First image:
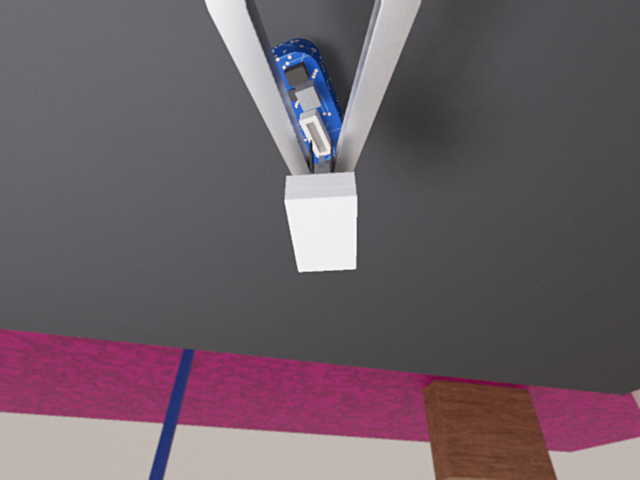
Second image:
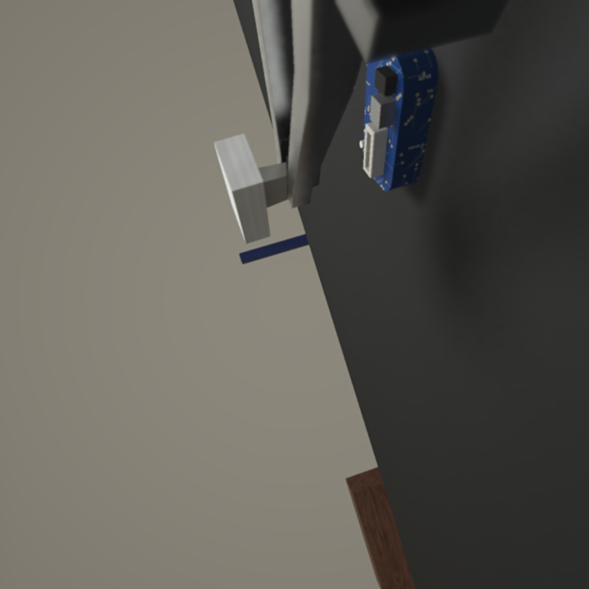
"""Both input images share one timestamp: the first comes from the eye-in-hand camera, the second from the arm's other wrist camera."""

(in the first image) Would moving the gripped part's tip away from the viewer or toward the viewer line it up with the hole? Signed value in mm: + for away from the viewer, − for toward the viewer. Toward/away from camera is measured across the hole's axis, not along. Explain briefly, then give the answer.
The first image: tip at [322, 169], hole at [316, 137]
The second image: tip at [319, 171], hole at [367, 152]
Let g be the gap along the axis, d the offset away from the first image's camera, and s the offset to the right in the first image
s ≈ 3.5 mm
In the first image it looks 14.0 mm out along the axis: 0.58 g + 0.82 d - 0.01 s = 14.0
In the second image it looks 23.2 mm out along the axis: 0.93 g + 0.31 d - 0.19 s = 23.2
Solving: g = 26.1 mm, d = -1.4 mm
Final answer: 1.4
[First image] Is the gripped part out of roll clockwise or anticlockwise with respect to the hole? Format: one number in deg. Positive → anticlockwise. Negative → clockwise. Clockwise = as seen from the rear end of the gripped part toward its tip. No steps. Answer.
-18
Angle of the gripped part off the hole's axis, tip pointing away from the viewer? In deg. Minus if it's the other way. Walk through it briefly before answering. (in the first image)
If it were straight, the gripped part would be seen about 40° from end-on
It's seen about 39° from end-on
Its rear end leans 40 - 39 = 1° toward the viewer, so its tip points away from the viewer
Final answer: 1
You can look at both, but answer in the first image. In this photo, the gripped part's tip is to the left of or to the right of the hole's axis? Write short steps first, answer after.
Tip at [322, 169], hole at [316, 137]
Gap along the axis ≈ 26.0 mm
Pushed straight in, it lands at [323, 136]
Its miss has a component of 6.8 px to the right
Scale that way ≈ 1.93 px/mm
Offset = 6.8 / 1.93 = 3.5 mm
Final answer: right
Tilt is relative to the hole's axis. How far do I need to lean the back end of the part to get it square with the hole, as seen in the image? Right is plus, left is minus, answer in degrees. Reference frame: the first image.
-2°
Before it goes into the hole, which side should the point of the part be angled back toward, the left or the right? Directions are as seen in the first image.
It should be angled back toward the right.
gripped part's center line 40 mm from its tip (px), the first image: [324, 232]
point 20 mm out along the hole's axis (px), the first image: [315, 162]
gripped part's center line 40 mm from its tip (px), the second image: [237, 196]
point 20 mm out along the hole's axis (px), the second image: [328, 163]
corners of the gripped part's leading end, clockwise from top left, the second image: [319, 157], [321, 161], [319, 184], [317, 180]
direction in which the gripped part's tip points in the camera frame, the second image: [0.94, -0.32, 0.11]
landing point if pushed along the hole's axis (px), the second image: [371, 157]
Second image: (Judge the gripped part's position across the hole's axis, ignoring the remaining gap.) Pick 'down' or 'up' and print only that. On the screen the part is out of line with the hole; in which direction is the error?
down
